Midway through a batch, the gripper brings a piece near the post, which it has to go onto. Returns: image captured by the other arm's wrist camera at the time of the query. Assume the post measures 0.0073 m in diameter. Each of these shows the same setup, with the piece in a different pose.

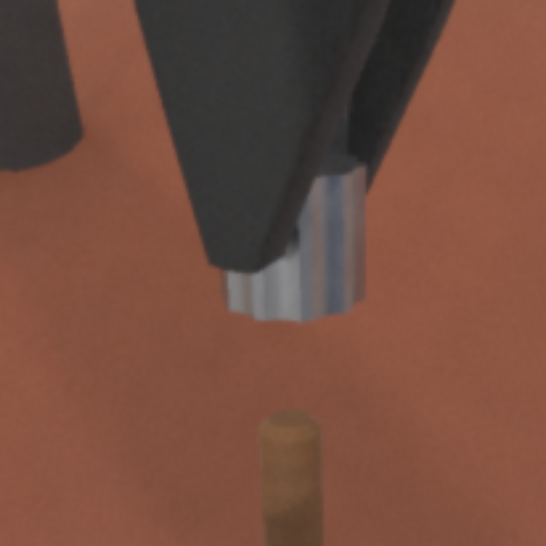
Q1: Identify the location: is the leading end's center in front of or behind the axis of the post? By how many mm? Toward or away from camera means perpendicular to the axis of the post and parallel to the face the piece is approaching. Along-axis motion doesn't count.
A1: 1.9 mm in front
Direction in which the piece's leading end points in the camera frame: [0.00, 0.95, 0.32]
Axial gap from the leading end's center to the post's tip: 15.5 mm

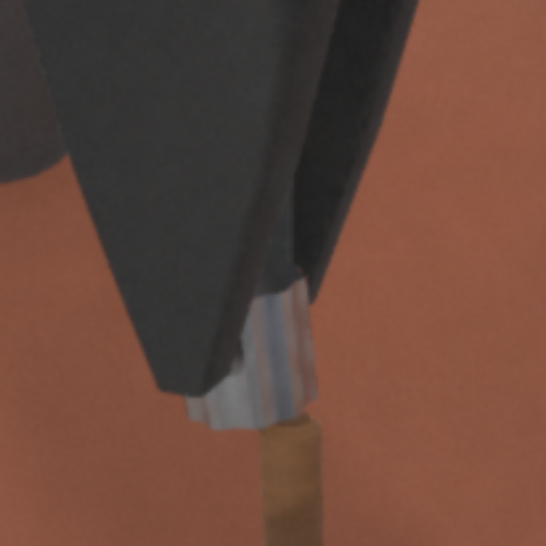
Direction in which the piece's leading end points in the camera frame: [0.08, 0.95, 0.30]
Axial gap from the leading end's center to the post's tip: 2.4 mm

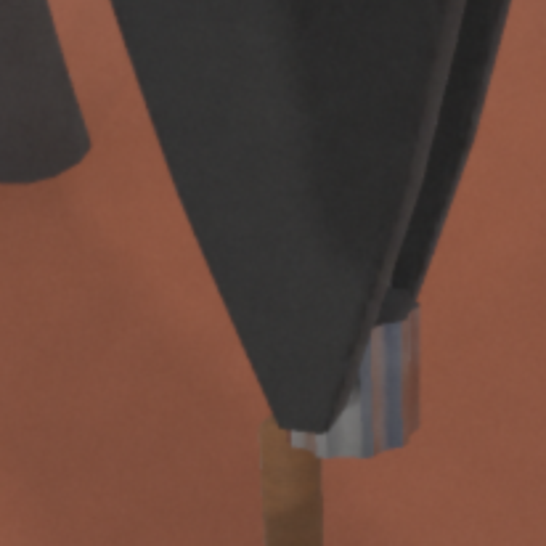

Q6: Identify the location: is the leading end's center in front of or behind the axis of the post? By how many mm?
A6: 3.1 mm in front
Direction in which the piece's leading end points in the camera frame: [0.03, 0.95, 0.31]
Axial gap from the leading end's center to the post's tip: 0.5 mm
